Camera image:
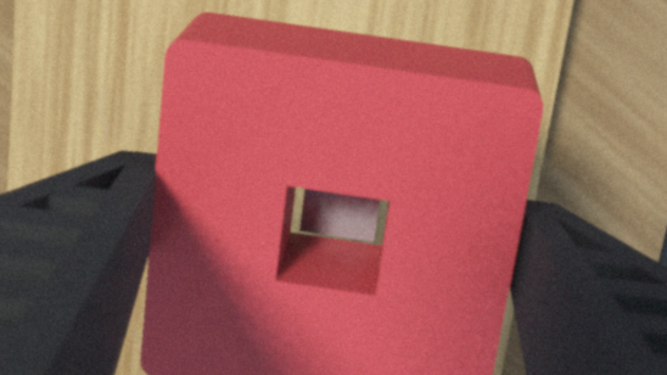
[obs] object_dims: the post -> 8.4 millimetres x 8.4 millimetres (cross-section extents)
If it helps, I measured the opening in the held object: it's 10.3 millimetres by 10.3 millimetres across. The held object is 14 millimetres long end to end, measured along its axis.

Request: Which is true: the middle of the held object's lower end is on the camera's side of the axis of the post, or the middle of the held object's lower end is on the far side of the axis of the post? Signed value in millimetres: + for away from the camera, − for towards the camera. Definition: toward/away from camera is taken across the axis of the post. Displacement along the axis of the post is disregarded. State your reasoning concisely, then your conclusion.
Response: Leading end at [342, 195], post at [341, 201]
Gap along the axis ≈ 0.2 mm
Pushed straight on, it lands at [342, 195]
Its miss has a component of 6.3 px towards the camera
Scale that way ≈ 8.53 px/mm
Offset = 6.3 / 8.53 = 0.7 mm
Answer: -0.7
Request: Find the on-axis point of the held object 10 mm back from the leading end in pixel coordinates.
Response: [335, 227]
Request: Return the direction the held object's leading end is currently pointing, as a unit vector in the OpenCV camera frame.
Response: [0.08, -0.35, 0.93]
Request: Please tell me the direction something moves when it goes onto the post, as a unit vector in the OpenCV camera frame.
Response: [0.08, -0.35, 0.93]
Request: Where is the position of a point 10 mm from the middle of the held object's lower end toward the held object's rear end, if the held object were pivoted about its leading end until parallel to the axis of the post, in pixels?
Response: [335, 227]
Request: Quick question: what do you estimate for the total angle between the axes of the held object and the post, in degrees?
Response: 0°
